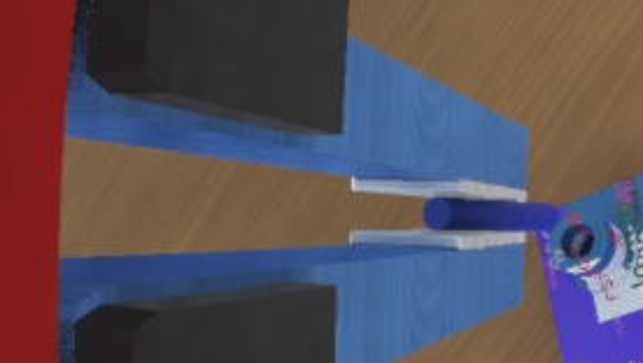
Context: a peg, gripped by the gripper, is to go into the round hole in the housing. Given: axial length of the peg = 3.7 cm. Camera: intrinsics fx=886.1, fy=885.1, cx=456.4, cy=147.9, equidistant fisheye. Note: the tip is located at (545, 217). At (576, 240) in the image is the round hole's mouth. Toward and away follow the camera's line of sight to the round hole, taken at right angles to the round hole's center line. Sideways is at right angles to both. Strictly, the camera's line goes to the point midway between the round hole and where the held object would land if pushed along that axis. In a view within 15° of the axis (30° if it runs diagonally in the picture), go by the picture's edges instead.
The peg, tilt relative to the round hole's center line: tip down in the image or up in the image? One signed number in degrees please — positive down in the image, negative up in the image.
-12

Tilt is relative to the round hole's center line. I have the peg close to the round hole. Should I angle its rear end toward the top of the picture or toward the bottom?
Top

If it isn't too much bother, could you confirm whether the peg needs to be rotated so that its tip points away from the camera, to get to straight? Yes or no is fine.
No

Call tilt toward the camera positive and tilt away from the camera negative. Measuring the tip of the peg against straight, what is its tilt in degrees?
-6°

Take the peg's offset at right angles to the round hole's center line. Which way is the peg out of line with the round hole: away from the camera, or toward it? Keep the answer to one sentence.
It is out of line away from the camera.

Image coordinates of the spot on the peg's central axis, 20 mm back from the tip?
(492, 215)

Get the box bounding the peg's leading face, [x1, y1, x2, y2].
[533, 203, 557, 230]

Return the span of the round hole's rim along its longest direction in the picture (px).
36

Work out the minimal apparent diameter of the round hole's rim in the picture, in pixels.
32

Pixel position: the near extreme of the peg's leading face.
(556, 222)

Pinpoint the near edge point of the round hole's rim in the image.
(591, 248)

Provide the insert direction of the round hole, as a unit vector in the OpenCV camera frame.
[0.54, 0.31, 0.78]

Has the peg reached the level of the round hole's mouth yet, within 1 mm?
no

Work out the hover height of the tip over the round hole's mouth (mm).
11.5

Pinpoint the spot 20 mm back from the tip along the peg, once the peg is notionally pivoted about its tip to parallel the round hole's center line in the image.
(492, 188)

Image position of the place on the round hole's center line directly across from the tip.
(551, 227)

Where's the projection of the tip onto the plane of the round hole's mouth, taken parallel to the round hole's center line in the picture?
(571, 231)

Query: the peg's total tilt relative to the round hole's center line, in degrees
14
